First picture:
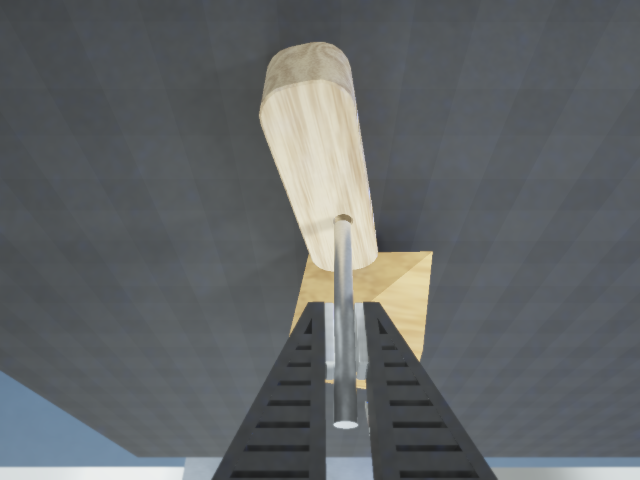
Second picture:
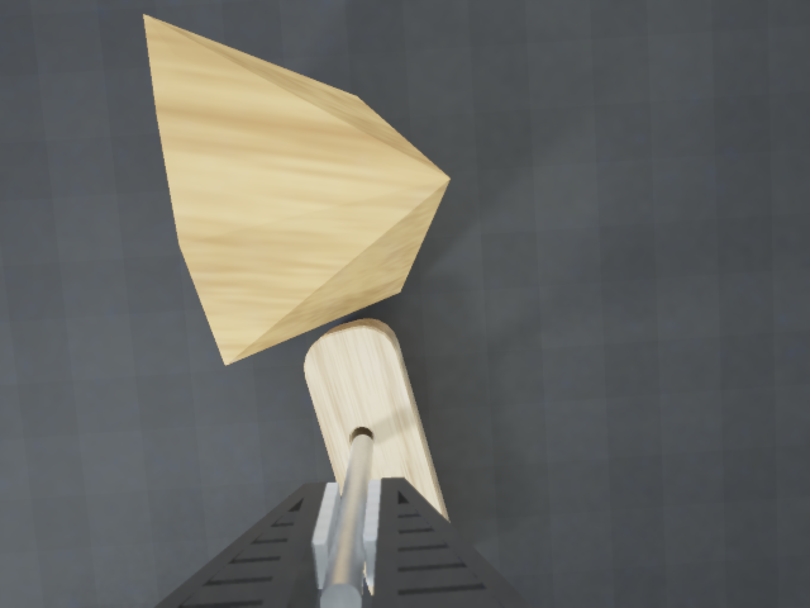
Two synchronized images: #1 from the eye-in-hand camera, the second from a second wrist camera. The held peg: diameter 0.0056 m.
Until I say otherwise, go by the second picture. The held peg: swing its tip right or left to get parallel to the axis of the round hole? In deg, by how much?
right, 1°
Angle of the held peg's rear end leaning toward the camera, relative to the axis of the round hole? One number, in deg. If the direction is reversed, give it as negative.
1
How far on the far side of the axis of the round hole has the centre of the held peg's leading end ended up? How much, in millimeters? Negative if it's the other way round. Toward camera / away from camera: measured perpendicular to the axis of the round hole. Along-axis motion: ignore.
0.7
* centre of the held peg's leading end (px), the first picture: (342,226)
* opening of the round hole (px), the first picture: (343,221)
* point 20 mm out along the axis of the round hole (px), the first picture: (345,269)
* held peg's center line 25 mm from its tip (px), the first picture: (343,290)
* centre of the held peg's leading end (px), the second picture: (362,445)
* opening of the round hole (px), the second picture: (362,438)
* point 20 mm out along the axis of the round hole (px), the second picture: (355,468)
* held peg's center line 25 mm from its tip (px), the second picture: (356,486)
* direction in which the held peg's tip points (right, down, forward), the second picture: [-0.04, -0.06, 1.00]
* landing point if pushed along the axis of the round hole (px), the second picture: (363,441)
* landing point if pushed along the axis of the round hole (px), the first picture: (342,219)
